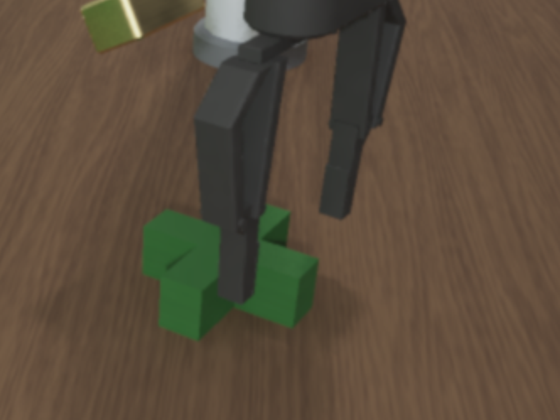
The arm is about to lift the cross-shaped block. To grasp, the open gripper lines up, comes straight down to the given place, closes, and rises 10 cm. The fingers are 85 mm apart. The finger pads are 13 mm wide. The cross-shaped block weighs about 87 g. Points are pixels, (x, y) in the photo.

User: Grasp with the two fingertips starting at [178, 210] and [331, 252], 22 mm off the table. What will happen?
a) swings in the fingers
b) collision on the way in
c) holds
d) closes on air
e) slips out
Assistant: c
